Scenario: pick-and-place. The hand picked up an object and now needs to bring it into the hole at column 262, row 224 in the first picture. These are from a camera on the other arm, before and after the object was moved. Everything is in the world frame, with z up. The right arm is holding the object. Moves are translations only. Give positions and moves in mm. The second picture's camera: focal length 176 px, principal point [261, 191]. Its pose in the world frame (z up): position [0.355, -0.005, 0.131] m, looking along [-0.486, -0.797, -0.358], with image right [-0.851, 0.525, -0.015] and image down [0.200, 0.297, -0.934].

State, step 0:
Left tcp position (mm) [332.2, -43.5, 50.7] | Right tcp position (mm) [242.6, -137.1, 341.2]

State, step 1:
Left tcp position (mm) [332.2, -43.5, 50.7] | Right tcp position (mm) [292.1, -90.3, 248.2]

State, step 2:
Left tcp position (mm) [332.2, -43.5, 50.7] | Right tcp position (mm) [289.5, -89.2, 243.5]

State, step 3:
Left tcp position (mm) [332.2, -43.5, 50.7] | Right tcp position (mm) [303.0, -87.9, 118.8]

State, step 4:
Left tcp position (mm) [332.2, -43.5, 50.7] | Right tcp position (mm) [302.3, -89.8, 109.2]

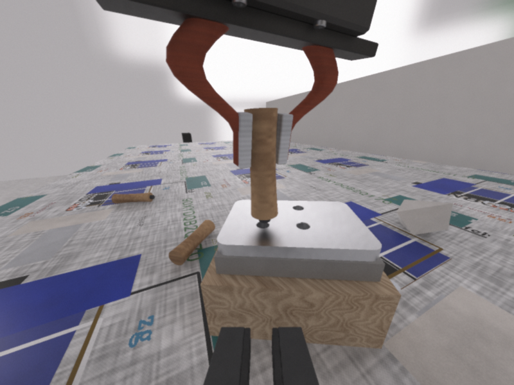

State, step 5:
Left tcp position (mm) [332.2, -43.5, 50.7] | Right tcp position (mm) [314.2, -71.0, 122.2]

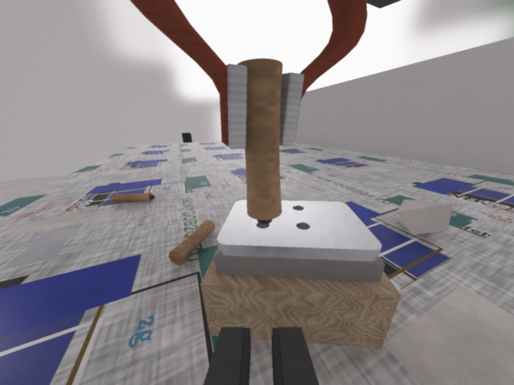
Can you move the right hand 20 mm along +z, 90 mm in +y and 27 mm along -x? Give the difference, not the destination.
[-27.0, 90.0, 20.0]
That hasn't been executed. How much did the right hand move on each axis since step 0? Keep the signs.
[71.6, 66.1, -219.0]
